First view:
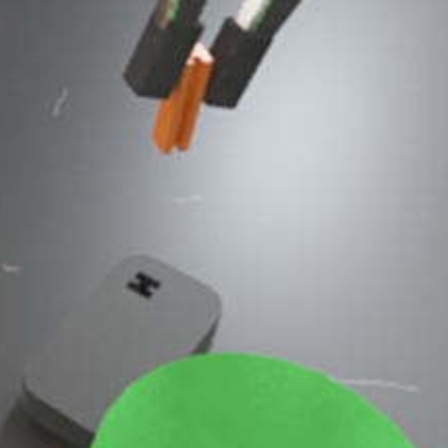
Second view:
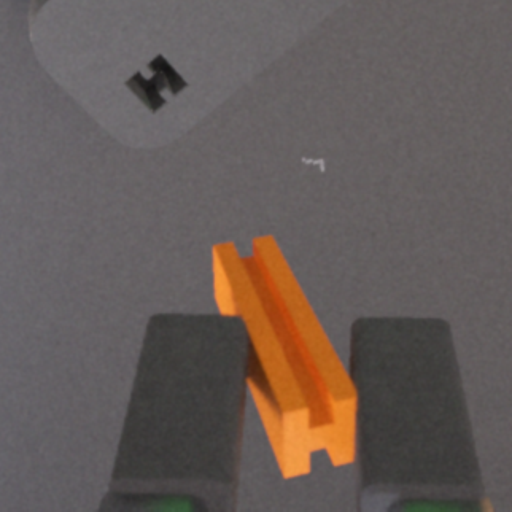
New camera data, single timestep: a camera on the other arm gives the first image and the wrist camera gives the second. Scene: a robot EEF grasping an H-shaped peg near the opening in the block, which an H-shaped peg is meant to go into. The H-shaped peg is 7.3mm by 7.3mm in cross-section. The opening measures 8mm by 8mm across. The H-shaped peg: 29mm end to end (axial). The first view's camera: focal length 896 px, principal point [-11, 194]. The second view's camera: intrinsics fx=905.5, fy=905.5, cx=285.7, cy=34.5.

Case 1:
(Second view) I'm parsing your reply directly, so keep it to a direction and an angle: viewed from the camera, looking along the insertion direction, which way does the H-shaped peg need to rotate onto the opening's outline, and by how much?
counterclockwise 35°
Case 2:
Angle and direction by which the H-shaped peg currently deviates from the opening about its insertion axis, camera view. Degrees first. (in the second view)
35° clockwise
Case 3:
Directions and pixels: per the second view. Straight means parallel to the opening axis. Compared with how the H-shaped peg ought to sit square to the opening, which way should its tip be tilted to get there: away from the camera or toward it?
Toward it
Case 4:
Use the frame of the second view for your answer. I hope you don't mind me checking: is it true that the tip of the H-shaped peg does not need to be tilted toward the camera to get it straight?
No
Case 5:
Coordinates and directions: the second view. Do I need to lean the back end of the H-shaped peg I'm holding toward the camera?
No.
